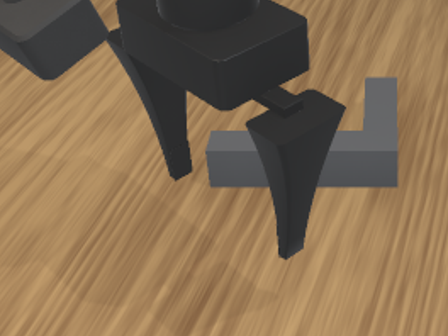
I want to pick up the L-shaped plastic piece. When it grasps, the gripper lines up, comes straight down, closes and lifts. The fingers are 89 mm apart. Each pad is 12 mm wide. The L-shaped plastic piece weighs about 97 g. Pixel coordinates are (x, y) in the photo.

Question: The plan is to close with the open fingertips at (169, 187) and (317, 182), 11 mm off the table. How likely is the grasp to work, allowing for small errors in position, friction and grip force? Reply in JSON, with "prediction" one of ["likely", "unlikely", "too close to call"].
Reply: {"prediction": "unlikely"}
